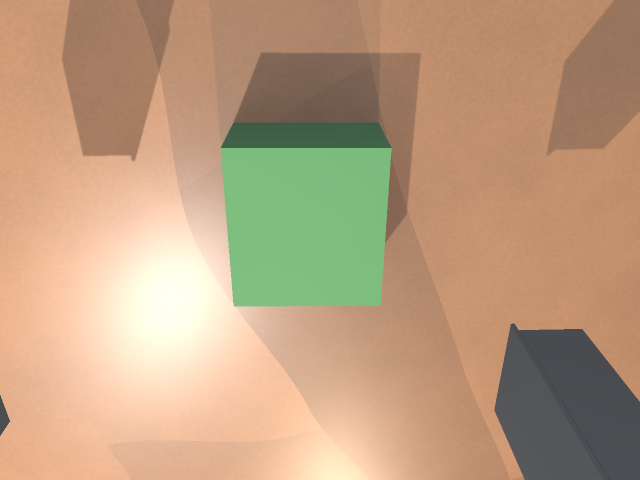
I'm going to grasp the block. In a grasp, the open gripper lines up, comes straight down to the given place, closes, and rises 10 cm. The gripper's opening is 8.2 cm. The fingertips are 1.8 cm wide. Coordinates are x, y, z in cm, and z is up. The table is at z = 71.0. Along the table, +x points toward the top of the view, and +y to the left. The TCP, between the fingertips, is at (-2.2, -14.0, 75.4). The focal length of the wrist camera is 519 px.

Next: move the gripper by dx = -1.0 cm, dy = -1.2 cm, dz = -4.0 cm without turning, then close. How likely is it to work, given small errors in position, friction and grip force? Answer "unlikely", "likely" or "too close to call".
too close to call

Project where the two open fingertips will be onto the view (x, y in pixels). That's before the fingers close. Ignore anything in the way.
(145, 295) and (487, 289)

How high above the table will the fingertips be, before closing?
0.4 cm

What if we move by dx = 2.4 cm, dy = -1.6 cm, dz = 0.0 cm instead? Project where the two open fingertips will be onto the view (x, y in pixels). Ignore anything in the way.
(60, 244) and (637, 234)

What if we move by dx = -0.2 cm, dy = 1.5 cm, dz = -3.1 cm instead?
(2, 290) and (382, 283)

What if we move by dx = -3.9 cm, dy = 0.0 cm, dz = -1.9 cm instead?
(89, 454) and (446, 445)

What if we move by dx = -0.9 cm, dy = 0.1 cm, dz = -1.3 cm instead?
(40, 368) and (469, 359)

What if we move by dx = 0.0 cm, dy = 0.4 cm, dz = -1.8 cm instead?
(20, 316) and (448, 308)

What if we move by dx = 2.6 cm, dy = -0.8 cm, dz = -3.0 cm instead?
(84, 164) and (513, 158)
